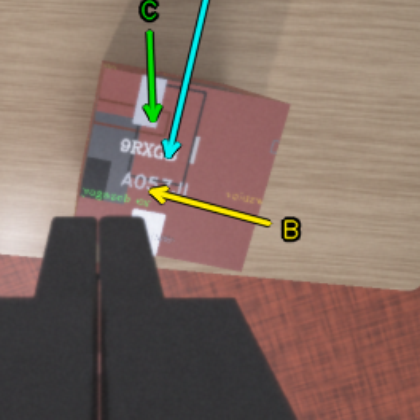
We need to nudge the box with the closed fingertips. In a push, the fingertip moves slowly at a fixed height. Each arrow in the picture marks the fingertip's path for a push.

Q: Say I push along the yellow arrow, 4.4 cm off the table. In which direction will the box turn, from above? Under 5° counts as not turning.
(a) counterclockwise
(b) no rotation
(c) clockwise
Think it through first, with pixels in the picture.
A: The push goes from [268, 223] to [152, 191].
In the picture, it goes mostly left.
The center of mass is at [160, 149].
The push's line passes below the center of mass.
Pushing left, below the center of mass, turns it clockwise.
Answer: c
